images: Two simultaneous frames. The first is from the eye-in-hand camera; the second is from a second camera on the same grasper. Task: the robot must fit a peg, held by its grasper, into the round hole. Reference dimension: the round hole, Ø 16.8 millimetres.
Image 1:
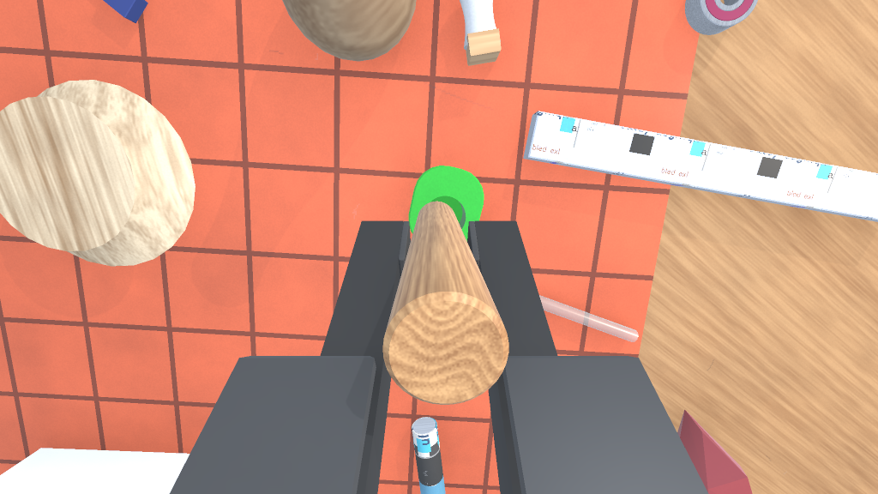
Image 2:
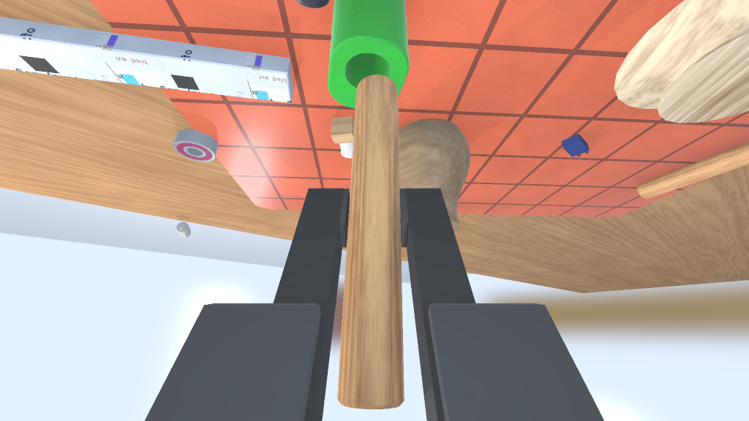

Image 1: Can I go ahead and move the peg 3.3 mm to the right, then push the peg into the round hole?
Not yet. Tilt the peg's back end 3° toward the top of the picture, pivoting on its tip. Then make that move, and guide it straight in.
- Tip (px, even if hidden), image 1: (436, 220)
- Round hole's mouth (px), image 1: (444, 217)
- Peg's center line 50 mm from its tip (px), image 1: (439, 255)
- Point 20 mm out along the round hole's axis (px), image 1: (445, 223)
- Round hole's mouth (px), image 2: (367, 73)
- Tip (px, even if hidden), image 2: (377, 90)
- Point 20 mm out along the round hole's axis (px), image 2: (367, 117)
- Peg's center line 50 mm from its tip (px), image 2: (374, 221)
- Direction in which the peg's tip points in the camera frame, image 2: [0.02, -0.90, 0.43]
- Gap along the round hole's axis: 8.6 mm
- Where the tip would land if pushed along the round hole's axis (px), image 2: (377, 72)
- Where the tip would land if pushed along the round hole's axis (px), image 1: (436, 217)

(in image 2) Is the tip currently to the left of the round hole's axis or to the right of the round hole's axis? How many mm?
Right, 3.3 mm
